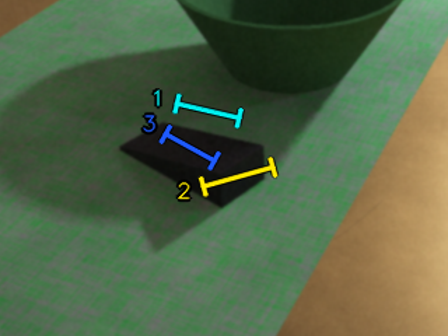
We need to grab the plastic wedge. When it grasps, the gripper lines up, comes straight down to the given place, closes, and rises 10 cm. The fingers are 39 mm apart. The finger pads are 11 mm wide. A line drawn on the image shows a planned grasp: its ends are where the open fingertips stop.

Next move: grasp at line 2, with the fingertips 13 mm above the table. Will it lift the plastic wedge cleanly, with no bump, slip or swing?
No.
